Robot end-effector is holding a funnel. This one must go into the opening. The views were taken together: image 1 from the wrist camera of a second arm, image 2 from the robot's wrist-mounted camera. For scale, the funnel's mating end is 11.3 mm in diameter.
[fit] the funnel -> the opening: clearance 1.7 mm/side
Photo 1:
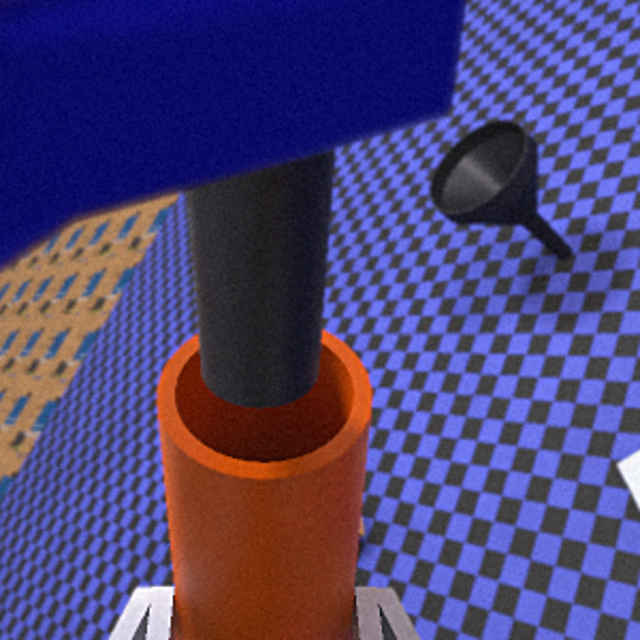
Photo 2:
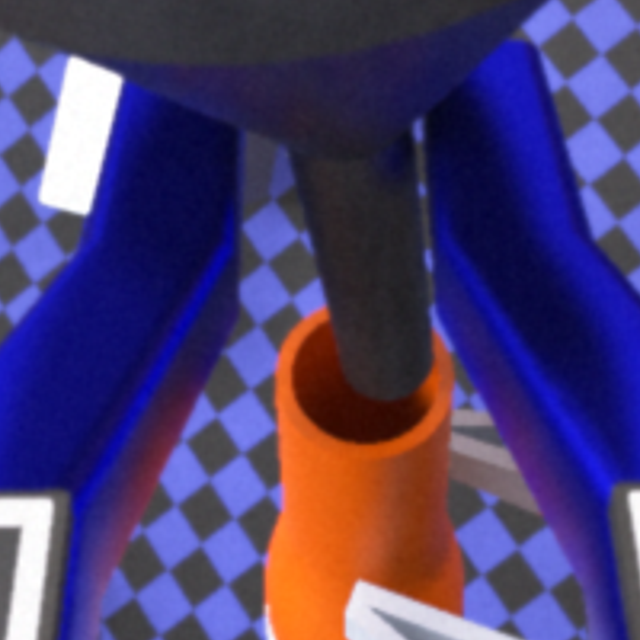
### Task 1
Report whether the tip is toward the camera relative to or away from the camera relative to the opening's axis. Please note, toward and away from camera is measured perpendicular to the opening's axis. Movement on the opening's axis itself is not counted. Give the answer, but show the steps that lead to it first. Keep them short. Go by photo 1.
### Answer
Photo 1: tip at (260, 368), opening at (264, 389)
Photo 2: tip at (387, 358), opening at (364, 375)
Let g be the gap along the axis, d the offset away from photo 1's camera, and s the offset to the right in photo 1
s ≈ -0.3 mm
In photo 1 it looks 1.6 mm out along the axis: 0.68 g + 0.73 d = 1.6
In photo 2 it looks 2.2 mm across the axis (right is positive): -0.93 d + 0.36 s = 2.2
Solving: g = 5.0 mm, d = -2.5 mm
=> Toward
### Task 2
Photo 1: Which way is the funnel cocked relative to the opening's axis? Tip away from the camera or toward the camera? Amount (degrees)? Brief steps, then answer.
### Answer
If it were straight, the funnel would be seen about 45° from end-on
It's seen about 51° from end-on
Its tail end leans 51 - 45 = 6° away from the camera, so its tip points toward the camera
=> Toward, 6°
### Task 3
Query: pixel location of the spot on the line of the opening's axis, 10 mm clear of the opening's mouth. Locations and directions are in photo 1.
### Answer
(264, 296)
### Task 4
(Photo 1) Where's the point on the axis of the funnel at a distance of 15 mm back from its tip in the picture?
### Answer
(259, 194)
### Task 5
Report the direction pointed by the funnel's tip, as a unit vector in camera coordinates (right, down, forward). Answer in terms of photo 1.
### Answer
[0.00, 0.90, 0.44]
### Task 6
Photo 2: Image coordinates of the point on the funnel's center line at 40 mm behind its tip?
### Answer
(337, 64)
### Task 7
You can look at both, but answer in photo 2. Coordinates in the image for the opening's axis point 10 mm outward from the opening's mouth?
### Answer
(364, 316)
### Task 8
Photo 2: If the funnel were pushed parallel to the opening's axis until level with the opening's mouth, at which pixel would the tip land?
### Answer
(387, 386)
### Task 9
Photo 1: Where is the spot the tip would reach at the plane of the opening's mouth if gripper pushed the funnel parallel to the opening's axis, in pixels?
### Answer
(260, 412)
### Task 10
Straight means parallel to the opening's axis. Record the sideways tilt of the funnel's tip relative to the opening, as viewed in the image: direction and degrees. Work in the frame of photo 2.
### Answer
Right, 6°
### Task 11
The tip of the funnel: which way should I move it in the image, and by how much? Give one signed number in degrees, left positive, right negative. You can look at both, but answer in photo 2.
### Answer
6°
